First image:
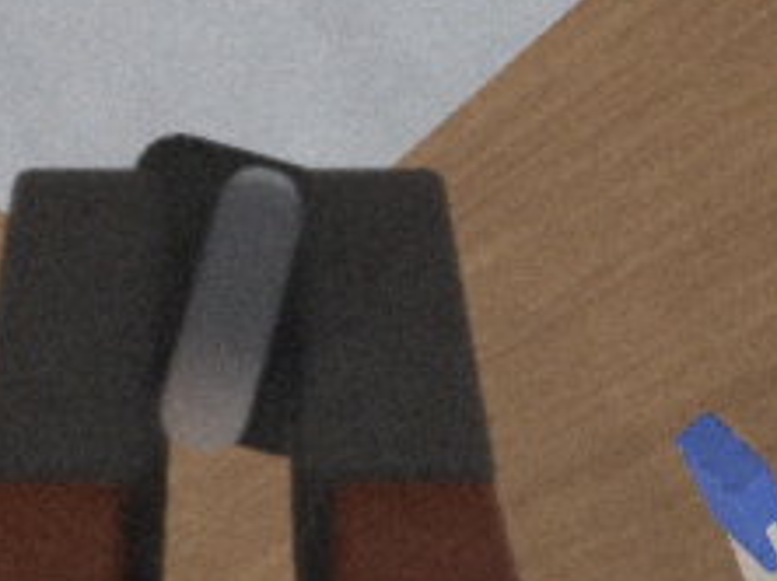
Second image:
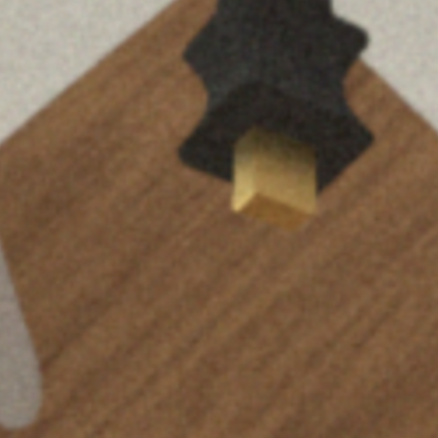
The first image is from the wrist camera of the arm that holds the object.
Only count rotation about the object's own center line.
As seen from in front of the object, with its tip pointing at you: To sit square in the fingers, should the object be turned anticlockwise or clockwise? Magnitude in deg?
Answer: 16° clockwise
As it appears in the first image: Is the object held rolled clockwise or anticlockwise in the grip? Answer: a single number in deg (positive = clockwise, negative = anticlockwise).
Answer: +16
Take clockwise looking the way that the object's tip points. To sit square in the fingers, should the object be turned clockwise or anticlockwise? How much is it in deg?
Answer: 16° anticlockwise
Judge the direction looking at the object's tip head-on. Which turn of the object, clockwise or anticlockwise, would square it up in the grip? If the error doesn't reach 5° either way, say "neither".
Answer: clockwise
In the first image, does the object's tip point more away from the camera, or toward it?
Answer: away
